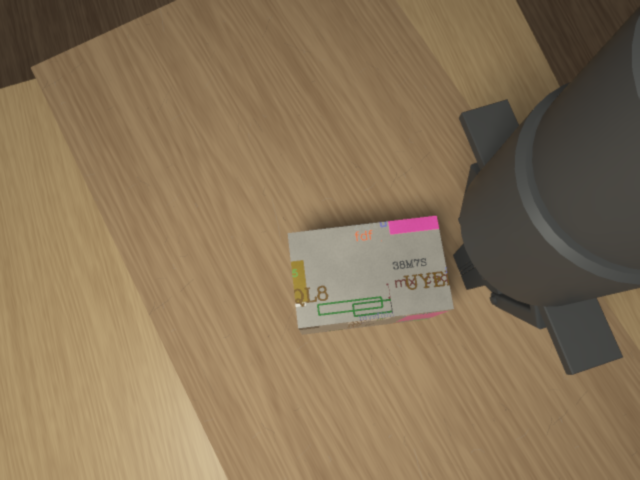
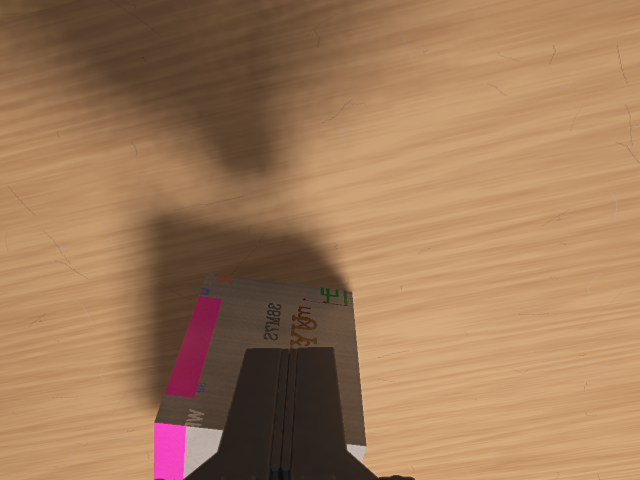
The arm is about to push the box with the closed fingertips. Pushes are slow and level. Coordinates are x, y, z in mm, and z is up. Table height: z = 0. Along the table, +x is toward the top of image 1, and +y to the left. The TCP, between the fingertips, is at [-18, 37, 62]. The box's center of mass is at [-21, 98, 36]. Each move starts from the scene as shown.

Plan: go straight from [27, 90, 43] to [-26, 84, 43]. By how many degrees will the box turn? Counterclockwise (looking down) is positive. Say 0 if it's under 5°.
-39

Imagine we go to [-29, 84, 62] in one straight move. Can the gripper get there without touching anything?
No

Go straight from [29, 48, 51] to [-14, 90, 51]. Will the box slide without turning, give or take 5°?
No.

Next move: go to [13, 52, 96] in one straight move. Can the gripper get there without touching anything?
Yes.

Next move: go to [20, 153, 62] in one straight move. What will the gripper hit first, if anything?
The box

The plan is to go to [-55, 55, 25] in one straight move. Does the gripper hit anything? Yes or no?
Yes
